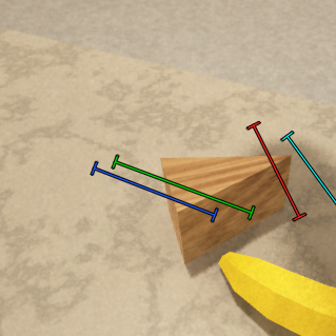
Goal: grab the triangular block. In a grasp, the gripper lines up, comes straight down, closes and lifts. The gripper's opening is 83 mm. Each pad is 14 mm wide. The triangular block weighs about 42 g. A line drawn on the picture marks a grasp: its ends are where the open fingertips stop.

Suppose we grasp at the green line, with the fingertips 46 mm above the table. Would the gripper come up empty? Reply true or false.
true
